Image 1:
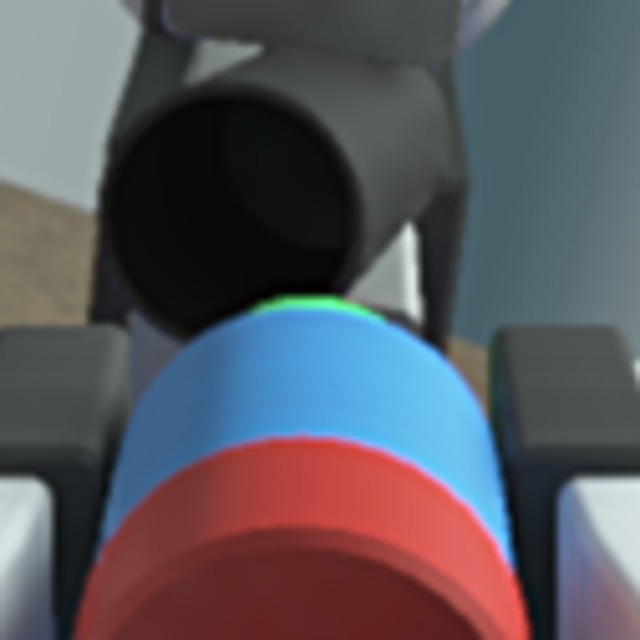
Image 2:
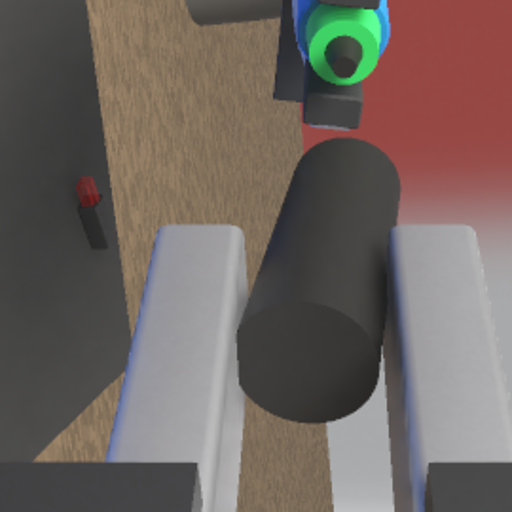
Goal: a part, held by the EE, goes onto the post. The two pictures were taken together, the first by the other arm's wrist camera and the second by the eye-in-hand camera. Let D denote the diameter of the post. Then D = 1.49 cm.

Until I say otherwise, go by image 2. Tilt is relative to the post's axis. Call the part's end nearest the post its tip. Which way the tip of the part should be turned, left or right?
It should be turned to the left.
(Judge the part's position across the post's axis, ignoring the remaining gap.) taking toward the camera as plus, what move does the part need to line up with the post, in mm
+5.6 mm
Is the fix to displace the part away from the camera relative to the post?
No
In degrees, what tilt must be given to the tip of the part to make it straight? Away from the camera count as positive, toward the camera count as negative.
-9°
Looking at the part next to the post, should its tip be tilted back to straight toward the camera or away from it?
Its tip should be tilted back toward the camera.
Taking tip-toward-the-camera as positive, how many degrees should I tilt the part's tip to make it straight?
9 degrees
